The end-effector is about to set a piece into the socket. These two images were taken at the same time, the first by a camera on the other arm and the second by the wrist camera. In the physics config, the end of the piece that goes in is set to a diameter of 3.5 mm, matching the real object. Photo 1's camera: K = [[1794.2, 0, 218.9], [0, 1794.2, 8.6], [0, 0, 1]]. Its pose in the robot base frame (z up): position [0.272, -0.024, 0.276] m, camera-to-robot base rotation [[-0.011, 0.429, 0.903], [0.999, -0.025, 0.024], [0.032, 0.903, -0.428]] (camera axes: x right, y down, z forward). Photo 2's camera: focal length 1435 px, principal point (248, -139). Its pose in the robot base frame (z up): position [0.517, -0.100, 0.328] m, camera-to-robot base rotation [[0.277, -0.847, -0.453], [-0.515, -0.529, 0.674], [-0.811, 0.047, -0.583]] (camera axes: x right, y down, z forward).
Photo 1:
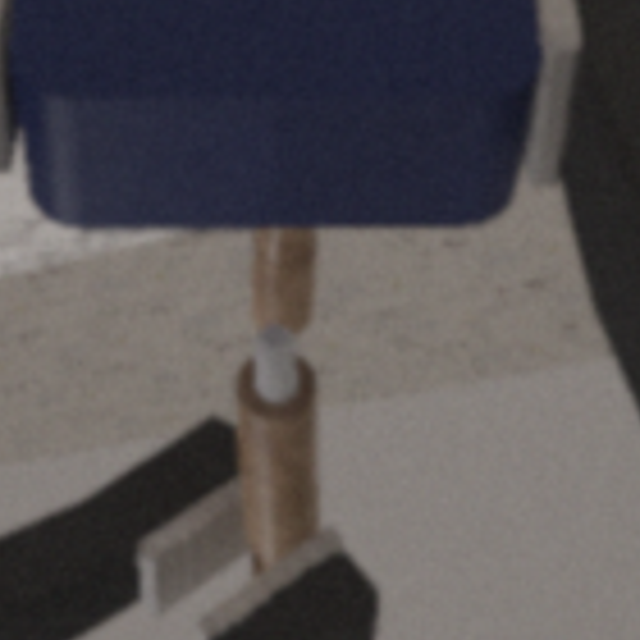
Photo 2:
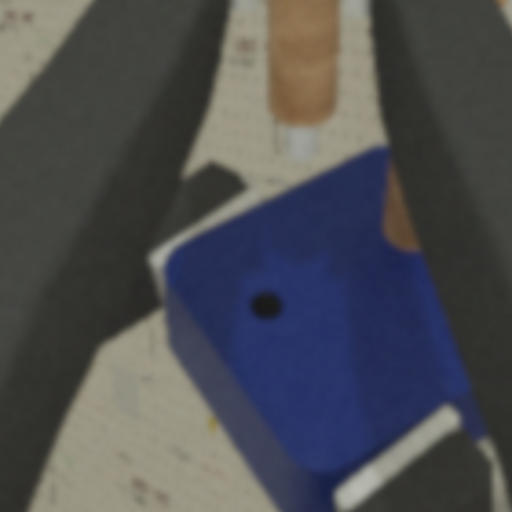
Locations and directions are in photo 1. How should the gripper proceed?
Tilt the piece's rear end 3° left, pivoting on its tip. Shift the piece 0.002 m right and 0.002 m to the near side. Then guide it straight in.
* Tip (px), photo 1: (274, 336)
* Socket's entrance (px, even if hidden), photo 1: (311, 158)
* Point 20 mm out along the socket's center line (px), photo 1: (301, 311)
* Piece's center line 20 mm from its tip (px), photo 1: (279, 454)
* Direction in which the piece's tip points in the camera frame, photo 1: [-0.05, -0.69, -0.73]
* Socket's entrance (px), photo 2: (266, 305)
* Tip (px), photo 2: (301, 154)
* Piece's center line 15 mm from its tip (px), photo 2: (302, 50)
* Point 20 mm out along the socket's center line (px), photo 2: (270, 195)
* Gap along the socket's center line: 0.027 m
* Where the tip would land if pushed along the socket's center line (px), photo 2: (292, 308)
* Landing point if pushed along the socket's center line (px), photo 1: (282, 133)

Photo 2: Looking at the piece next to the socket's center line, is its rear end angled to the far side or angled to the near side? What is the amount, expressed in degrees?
2° to the far side

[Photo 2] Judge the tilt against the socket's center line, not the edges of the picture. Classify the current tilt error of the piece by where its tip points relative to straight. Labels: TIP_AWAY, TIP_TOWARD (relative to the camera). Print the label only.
TIP_TOWARD
